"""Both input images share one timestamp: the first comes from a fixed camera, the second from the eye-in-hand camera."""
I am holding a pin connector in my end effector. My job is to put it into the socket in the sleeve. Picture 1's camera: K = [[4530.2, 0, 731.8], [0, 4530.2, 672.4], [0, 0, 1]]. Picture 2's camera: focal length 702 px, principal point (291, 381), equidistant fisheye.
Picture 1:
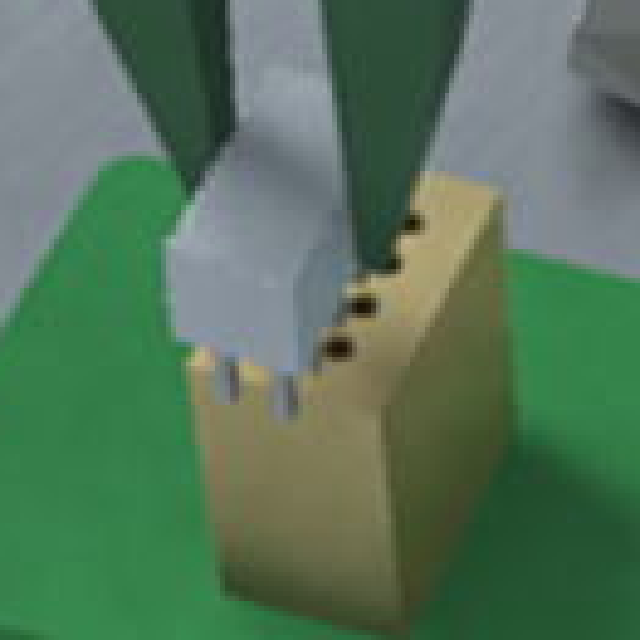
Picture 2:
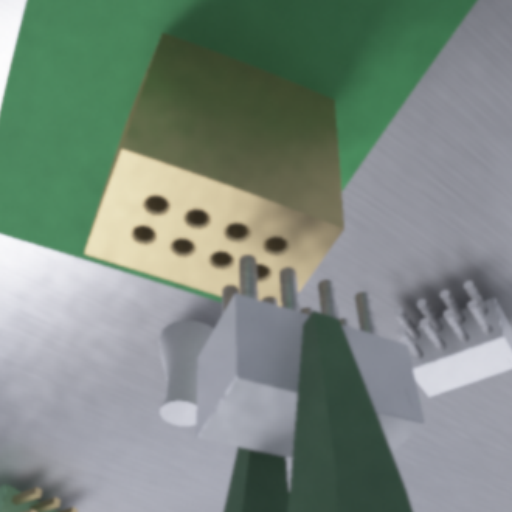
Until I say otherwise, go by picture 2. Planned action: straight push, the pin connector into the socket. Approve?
Not yet. Tilt the pin connector's rear end 4.0° left and 2.5° away from the camera, pivoting on its leading end. Move the pin connector 17.1 mm left and 5.7 mm towards the camera. Then slide it straight in.
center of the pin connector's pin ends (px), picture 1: (294, 334)
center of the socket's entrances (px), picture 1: (346, 276)
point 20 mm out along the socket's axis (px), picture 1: (335, 168)
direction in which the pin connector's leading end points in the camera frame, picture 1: [-0.04, 0.57, 0.82]
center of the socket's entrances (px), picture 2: (209, 240)
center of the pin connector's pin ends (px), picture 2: (297, 293)
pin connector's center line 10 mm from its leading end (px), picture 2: (301, 332)
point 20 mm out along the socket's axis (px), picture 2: (200, 319)
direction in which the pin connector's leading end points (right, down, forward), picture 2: [-0.07, -0.78, 0.62]
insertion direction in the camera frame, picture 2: [0.01, -0.81, 0.59]
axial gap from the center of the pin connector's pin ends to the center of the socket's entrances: 7.3 mm
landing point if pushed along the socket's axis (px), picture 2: (297, 266)
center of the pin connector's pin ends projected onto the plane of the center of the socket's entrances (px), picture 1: (299, 372)

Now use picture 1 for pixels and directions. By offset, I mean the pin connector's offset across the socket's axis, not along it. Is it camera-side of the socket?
Yes.

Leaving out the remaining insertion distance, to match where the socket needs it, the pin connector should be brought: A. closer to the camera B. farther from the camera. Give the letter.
B
